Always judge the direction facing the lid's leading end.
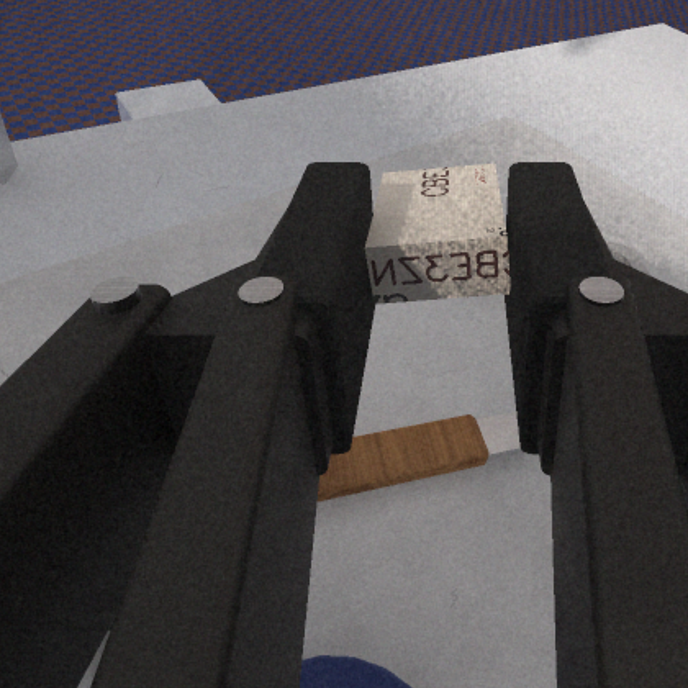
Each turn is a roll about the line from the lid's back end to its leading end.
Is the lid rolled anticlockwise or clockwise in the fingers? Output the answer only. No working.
Clockwise

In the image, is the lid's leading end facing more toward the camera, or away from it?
Away
